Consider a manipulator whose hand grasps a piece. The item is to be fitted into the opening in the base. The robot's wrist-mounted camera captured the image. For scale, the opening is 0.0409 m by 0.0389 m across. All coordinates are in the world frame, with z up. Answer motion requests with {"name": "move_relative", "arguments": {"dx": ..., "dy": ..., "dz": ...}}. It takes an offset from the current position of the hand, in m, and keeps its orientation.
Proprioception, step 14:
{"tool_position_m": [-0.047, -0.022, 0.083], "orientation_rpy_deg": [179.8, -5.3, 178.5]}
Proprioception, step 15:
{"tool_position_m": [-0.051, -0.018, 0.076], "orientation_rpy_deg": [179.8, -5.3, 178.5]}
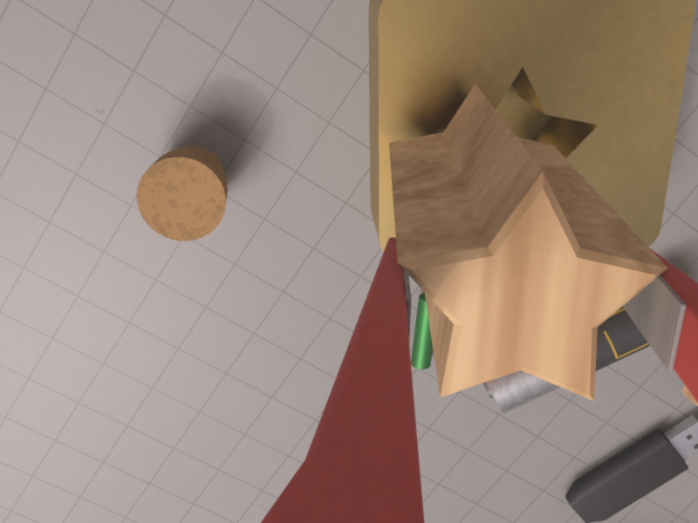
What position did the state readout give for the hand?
[-0.051, -0.018, 0.076]
